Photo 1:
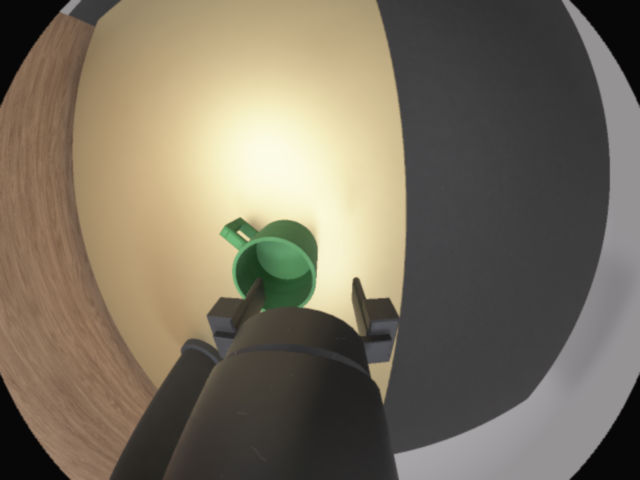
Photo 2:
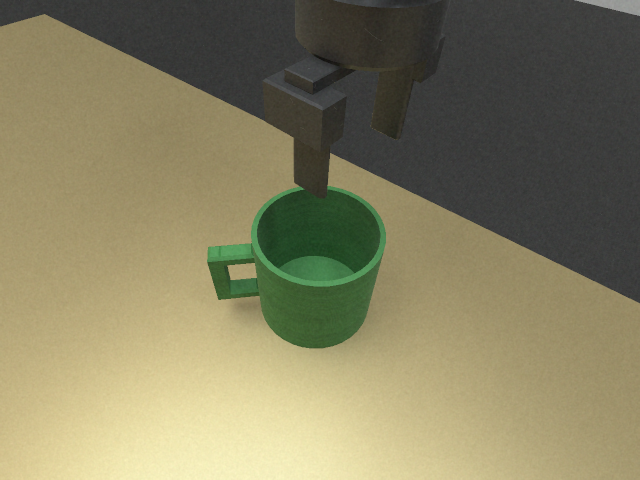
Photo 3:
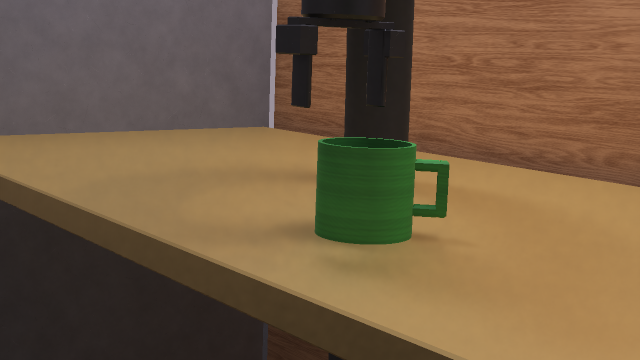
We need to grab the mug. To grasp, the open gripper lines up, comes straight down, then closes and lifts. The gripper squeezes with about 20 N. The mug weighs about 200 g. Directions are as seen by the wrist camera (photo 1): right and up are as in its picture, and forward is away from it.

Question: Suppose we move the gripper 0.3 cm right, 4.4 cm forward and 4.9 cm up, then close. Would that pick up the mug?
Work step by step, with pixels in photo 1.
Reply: Open fingertips: (278, 229) and (348, 228)
Their height above the table: 5.1 cm
Way in: a finger hits the mug at (267, 237).
Answer: No
